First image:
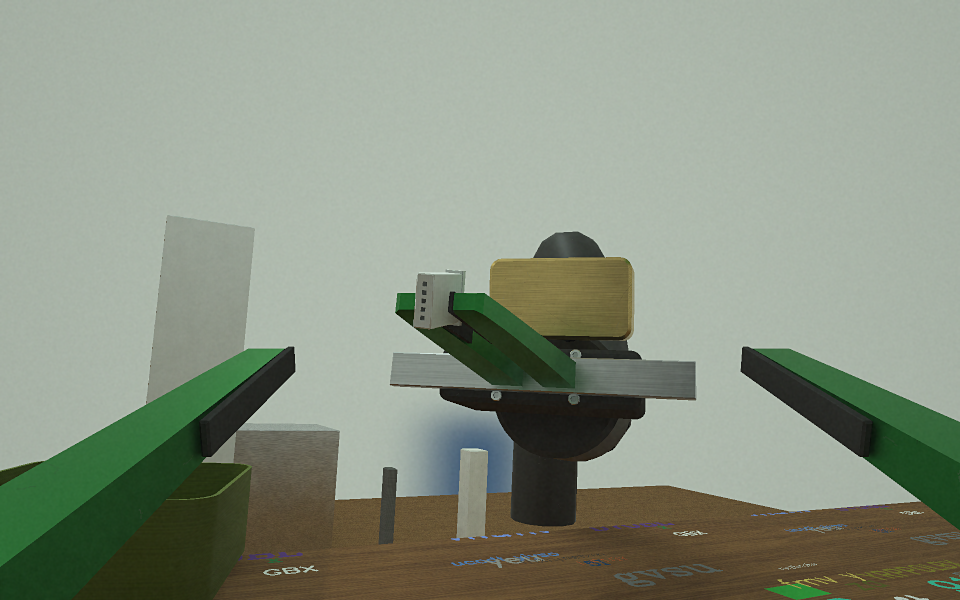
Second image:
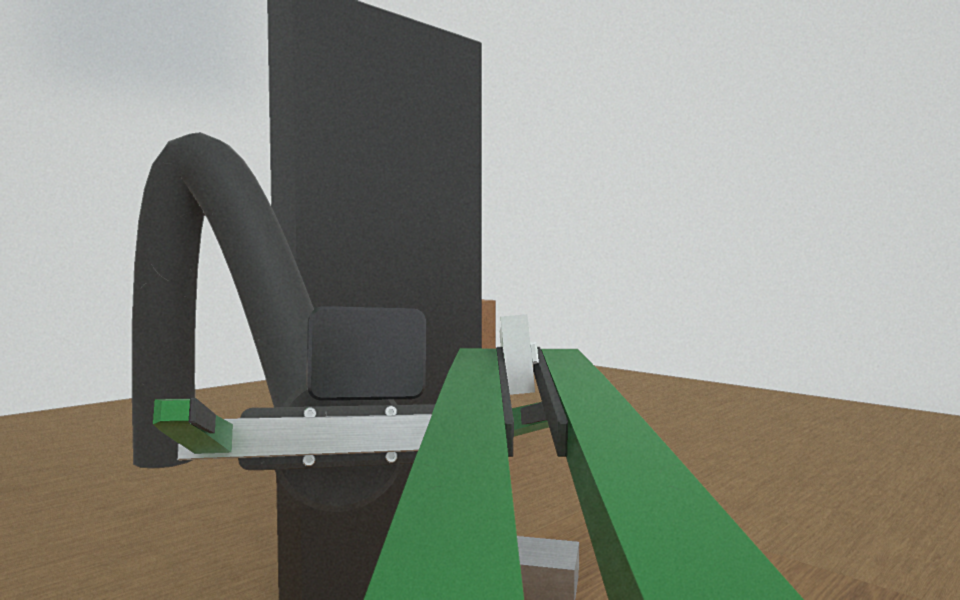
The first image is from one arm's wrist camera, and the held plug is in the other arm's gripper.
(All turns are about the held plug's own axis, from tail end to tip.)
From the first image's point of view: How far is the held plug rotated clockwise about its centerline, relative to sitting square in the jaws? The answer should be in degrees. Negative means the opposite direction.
5

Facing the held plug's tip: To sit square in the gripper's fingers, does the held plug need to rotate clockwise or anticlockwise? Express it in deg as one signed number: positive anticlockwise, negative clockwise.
5

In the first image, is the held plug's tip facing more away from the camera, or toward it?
toward

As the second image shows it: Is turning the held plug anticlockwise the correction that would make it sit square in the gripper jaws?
no
